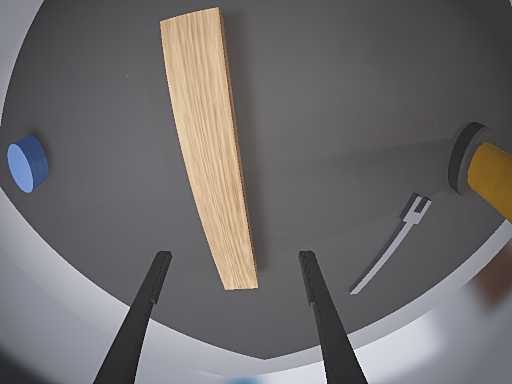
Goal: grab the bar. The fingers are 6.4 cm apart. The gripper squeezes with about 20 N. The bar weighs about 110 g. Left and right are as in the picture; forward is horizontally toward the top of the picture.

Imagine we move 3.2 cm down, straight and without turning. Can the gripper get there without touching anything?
Yes.

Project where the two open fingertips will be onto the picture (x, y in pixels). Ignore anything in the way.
(186, 215) and (289, 214)
